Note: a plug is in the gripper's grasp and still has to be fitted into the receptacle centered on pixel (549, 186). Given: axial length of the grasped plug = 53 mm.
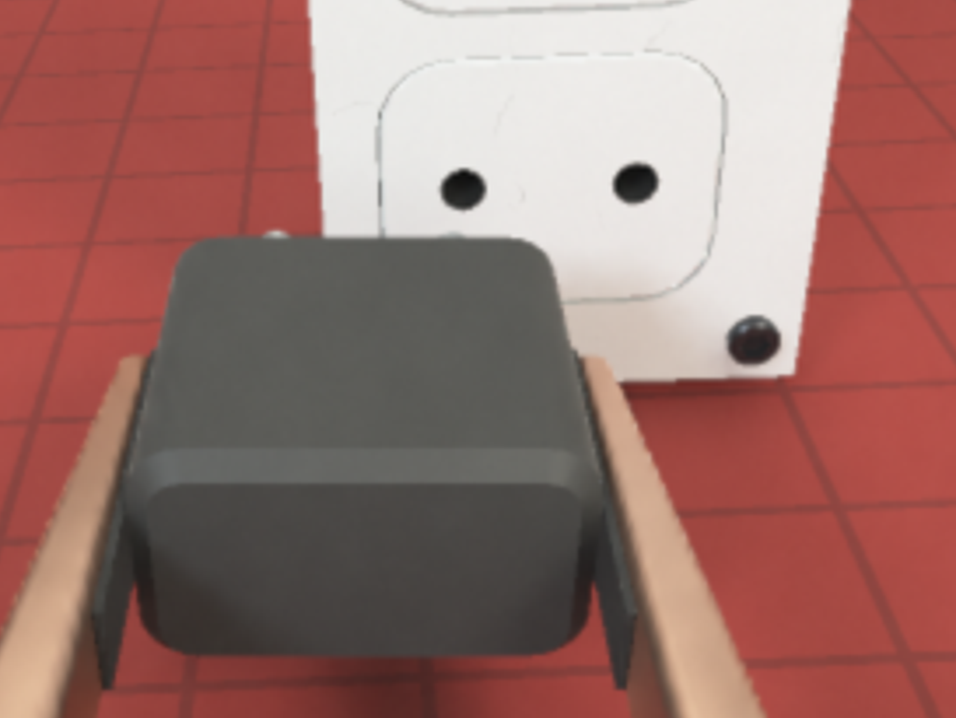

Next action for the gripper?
Twist the plug 2° counterclockwise, as seen from its tail end. Shift the plug 20.8 mm right and 1.3 mm toward the camera. Then push it straight in.
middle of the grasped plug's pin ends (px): [364, 247]
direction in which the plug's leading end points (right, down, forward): [0.00, -0.56, 0.83]
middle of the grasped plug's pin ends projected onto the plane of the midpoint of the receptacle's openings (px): [364, 221]
